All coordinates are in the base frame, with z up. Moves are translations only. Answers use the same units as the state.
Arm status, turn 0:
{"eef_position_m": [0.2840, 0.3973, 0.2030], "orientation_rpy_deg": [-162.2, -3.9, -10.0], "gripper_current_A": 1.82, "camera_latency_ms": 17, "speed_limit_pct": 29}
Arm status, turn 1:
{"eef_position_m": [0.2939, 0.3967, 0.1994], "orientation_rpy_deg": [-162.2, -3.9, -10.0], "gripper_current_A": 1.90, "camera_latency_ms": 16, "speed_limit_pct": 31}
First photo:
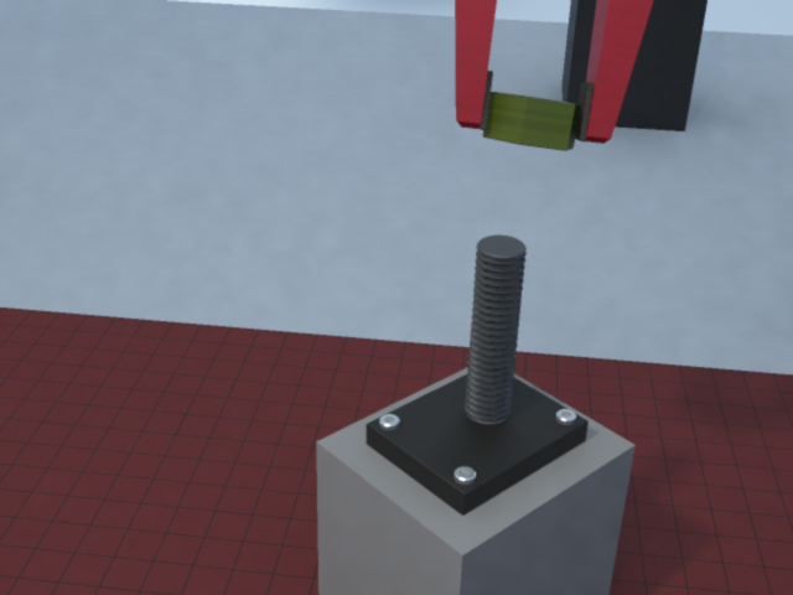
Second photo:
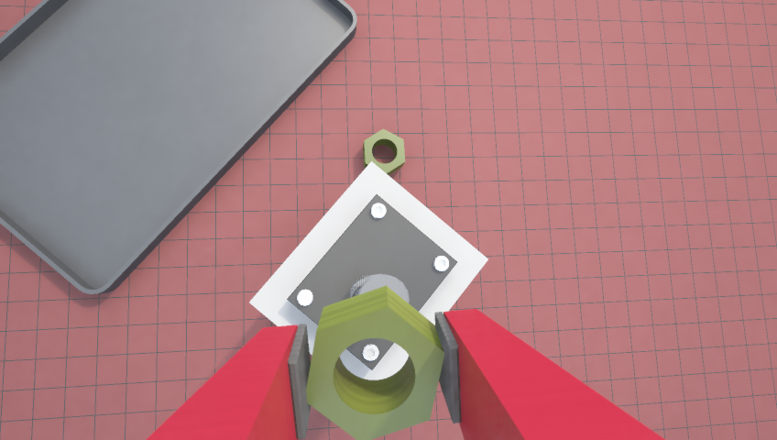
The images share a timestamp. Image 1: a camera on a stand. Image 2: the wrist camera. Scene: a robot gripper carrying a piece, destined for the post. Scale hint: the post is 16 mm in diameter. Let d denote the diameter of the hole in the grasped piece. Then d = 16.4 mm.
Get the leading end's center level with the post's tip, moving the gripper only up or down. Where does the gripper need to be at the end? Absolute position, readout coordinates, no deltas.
[0.2939, 0.3967, 0.1686]
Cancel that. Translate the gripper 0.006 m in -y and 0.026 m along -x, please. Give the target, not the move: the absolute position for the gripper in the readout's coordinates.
[0.2679, 0.3907, 0.1994]
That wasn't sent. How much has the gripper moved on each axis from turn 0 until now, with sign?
[0.0099, -0.0006, -0.0036]
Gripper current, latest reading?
1.90 A
